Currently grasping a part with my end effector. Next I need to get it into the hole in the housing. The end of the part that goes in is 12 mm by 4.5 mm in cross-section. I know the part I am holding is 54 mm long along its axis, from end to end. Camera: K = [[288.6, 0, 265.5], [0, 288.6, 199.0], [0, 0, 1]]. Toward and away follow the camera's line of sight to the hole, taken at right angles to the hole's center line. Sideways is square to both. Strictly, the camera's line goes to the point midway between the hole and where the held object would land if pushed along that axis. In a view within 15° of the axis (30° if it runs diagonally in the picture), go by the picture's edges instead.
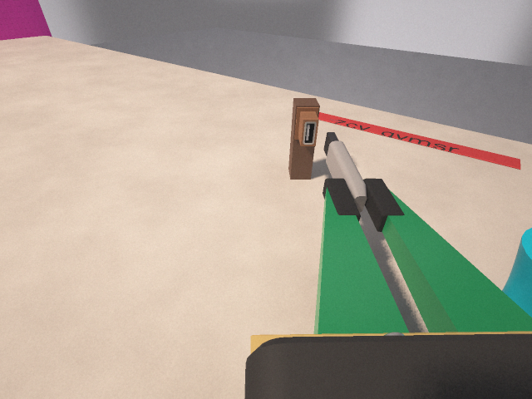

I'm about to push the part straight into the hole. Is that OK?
No. Tilt the part's tail end 7° closer to the camera, pivoting on its leading end. Move the part 8.6 mm left and 8.4 mm closer to the camera. Then push it straight in.

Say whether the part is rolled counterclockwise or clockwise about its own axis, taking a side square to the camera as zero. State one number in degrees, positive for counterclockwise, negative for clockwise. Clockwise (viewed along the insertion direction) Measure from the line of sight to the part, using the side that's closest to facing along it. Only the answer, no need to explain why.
-31

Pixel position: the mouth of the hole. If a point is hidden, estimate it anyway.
[309, 133]

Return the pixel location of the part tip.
[328, 140]

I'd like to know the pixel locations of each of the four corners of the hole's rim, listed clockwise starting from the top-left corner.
[306, 123], [314, 123], [312, 142], [304, 142]

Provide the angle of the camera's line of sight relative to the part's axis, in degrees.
36°

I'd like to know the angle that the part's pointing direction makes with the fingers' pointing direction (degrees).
7°

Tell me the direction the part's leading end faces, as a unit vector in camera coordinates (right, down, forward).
[-0.09, -0.68, 0.72]

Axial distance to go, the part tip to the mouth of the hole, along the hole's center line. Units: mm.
2.4 mm

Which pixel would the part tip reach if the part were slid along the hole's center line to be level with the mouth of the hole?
[328, 139]

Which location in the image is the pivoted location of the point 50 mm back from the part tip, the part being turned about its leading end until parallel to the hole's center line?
[351, 190]
